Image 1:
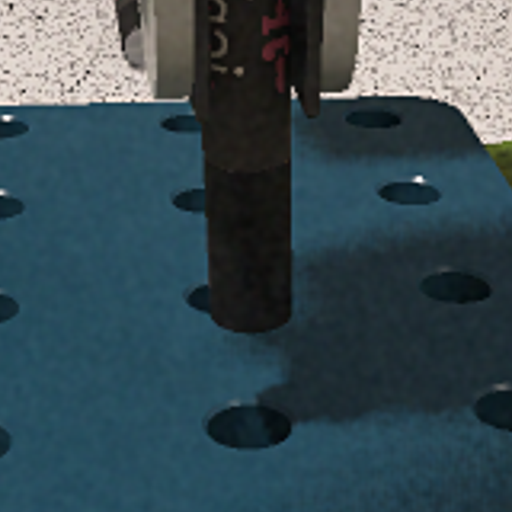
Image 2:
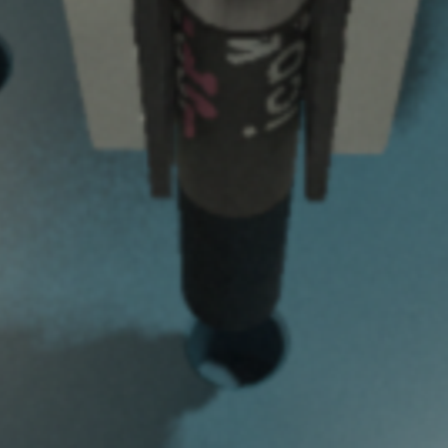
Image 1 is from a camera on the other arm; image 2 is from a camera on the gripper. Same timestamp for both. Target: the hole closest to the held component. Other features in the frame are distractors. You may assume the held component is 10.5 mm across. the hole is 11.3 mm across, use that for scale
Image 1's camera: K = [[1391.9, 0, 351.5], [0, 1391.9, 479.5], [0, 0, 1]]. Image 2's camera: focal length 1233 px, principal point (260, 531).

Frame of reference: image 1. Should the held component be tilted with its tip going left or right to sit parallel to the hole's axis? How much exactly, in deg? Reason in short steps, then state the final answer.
Tip at (251, 315)
30 mm back along its center line: (245, 85)
If it were straight, that would be at (249, 85)
The difference has a component of 5.0 px left
At about 8.7 px/mm, that's 5.0 / 8.7 = 0.6 mm
Its back end leans asin(0.6 / 30) = 1° that way, so its tip points right
Final answer: 1° left
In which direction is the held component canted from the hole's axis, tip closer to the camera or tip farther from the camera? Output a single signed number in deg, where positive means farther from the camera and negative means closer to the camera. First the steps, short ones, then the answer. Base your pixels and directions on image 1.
Tip at (251, 315)
30 mm back along its center line: (245, 85)
If it were straight, that would be at (249, 85)
The difference has a component of 0.3 px farther from the camera
At about 2.99 px/mm, that's 0.3 / 2.99 = 0.1 mm
Its back end leans asin(0.1 / 30) = 0° that way
Final answer: 0
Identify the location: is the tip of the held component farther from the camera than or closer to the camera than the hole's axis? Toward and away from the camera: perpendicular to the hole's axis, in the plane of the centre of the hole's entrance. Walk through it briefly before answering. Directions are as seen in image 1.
Image 1: tip at (251, 315), hole at (249, 423)
Image 2: tip at (231, 288), hole at (236, 341)
Let g be the gap along the axis, d the offset away from image 1's camera, and s the offset to the right in image 1
s ≈ 0.3 mm
In image 1 it looks 13.7 mm out along the axis: 0.84 g + 0.54 d = 13.7
In image 2 it looks 5.4 mm out along the axis: 0.46 g - 0.88 d + 0.13 s = 5.4
Solving: g = 15.1 mm, d = 1.8 mm
Final answer: Farther
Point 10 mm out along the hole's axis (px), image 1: (249, 357)
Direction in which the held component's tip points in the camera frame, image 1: [-0.02, 0.82, 0.57]
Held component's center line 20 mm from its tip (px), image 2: (235, 175)
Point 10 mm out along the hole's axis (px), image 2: (237, 298)
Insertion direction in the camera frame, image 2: [-0.02, 0.32, 0.95]
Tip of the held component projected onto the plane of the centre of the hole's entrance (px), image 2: (231, 354)
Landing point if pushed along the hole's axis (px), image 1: (252, 415)
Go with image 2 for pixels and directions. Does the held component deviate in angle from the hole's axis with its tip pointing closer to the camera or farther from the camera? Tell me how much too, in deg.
0°
